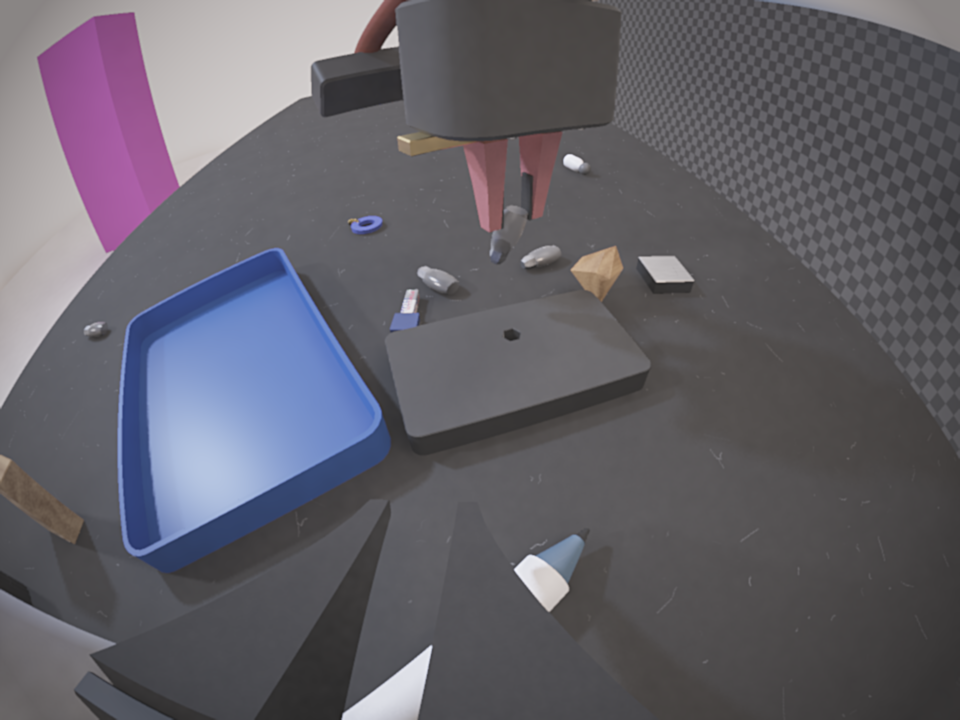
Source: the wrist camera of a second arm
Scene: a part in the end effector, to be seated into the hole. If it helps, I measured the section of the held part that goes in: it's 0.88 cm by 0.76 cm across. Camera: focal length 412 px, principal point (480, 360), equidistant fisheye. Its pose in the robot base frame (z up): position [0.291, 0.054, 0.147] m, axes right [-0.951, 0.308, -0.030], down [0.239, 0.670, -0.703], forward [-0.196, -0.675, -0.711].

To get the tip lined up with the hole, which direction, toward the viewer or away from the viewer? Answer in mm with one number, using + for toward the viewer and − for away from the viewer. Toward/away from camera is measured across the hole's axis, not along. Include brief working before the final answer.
Tip at (495, 261), hole at (511, 334)
Gap along the axis ≈ 26.4 mm
Pushed straight in, it lands at (495, 304)
Its miss has a component of 30.3 px away from the viewer
Scale that way ≈ 1.26 px/mm
Offset = 30.3 / 1.26 = 24.0 mm
So: 24.0
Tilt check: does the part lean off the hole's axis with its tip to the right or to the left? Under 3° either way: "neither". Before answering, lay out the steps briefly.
Tip at (495, 261)
20 mm back along its center line: (509, 227)
If it were straight, that would be at (494, 225)
The difference has a component of 14.9 px to the right
At about 2.16 px/mm, that's 14.9 / 2.16 = 6.9 mm
Its rear end leans asin(6.9 / 20) = 20° that way, so its tip points to the left
So: Left
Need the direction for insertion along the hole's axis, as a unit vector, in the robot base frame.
[0.00, 0.00, -1.00]
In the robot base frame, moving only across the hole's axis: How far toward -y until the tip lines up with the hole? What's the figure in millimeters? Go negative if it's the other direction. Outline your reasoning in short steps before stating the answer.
Move to the right ≈ 8.3 mm, along [-0.94, 0.35, 0.00]
Move away from the viewer ≈ -24.1 mm, along [-0.35, -0.94, 0.00]
y: 8.3 × 0.35 + -24.1 × -0.94 = 25.6 mm
So: -25.6
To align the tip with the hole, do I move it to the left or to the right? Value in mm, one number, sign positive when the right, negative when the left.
8.3
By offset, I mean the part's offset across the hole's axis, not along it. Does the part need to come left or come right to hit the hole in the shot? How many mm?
Right, 8.3 mm
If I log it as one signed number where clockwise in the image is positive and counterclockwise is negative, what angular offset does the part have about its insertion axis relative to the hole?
-15°
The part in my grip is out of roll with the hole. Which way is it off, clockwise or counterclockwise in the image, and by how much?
Counterclockwise, by 15°.
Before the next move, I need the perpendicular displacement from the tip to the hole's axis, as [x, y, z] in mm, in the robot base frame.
[0.8, 25.4, 0.0]
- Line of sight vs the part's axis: 60°
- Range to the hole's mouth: 19.9 cm
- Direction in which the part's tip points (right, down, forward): [-0.32, 0.66, 0.68]
